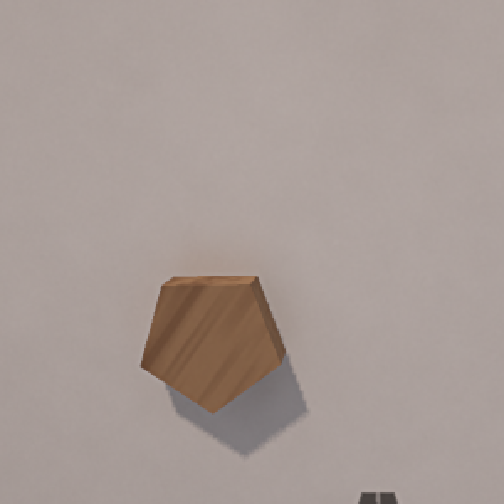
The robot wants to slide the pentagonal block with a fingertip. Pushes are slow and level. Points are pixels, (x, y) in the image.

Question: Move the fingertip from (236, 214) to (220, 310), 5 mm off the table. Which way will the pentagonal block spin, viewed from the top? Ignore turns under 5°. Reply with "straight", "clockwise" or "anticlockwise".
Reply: straight
